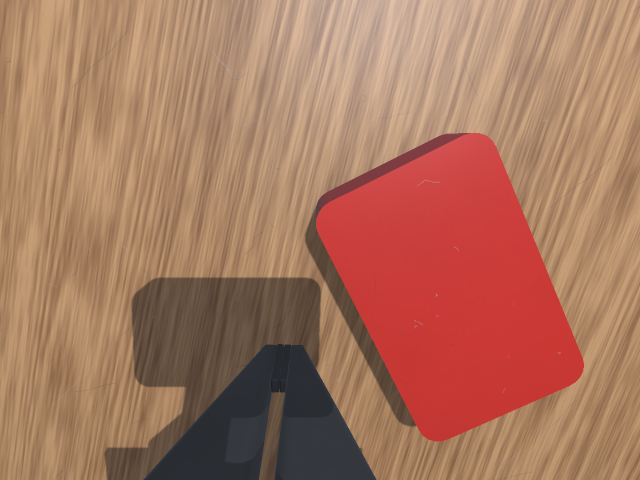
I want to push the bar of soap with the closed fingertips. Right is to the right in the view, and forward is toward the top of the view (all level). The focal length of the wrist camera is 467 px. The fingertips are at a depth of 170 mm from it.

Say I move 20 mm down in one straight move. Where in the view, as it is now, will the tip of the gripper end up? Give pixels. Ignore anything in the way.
(287, 328)

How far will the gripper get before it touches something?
About 10 mm
